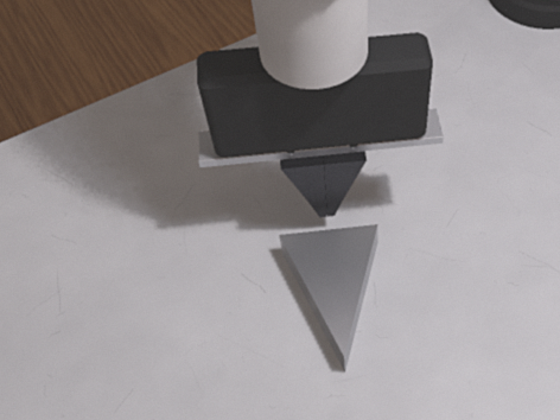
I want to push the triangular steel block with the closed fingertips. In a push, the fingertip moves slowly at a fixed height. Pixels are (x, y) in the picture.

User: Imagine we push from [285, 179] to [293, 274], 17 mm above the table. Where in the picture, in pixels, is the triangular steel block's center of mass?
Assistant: [334, 278]

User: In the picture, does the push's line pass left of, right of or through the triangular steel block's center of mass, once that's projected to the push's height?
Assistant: Left of it

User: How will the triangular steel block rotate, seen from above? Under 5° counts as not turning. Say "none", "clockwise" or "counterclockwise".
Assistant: counterclockwise
